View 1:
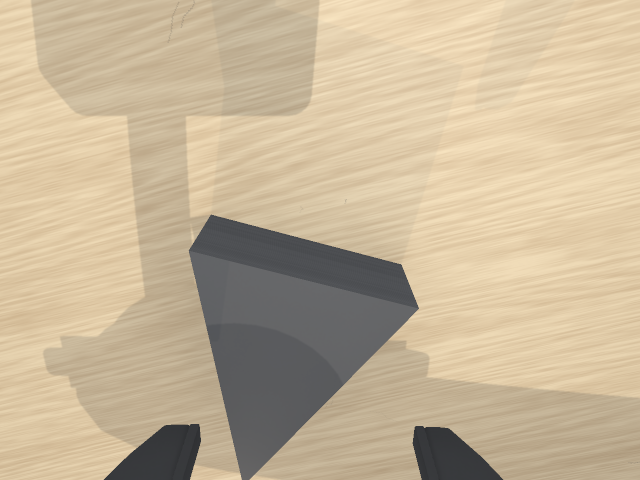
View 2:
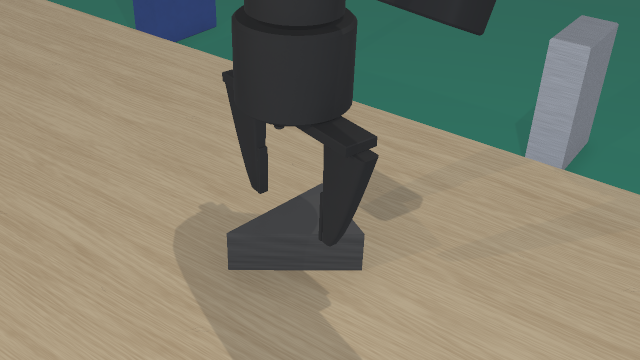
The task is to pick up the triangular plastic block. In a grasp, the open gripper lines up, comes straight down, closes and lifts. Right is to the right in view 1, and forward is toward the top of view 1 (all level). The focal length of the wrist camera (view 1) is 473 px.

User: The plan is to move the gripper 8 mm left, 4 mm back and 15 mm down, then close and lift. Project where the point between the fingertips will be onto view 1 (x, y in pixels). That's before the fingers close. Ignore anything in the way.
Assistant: (282, 403)

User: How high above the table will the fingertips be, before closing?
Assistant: 22 mm

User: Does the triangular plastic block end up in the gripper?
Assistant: Yes.
